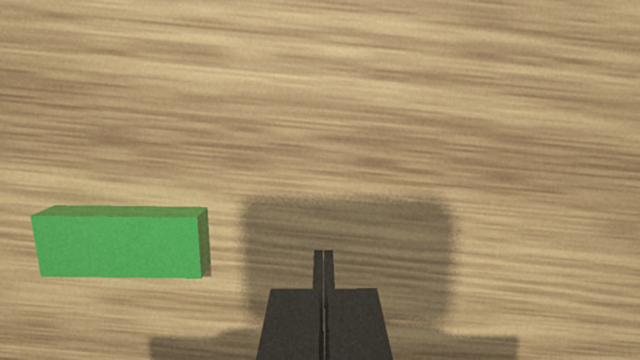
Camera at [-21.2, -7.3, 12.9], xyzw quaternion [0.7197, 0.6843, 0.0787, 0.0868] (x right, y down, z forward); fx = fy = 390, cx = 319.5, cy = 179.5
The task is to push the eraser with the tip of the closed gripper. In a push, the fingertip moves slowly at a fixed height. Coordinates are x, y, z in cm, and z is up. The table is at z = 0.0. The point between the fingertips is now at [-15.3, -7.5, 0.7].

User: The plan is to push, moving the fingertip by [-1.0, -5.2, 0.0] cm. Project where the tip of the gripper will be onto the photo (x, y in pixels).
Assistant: [167, 245]

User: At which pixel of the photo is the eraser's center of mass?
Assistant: [126, 241]

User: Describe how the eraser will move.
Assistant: It slides along with almost no turn.
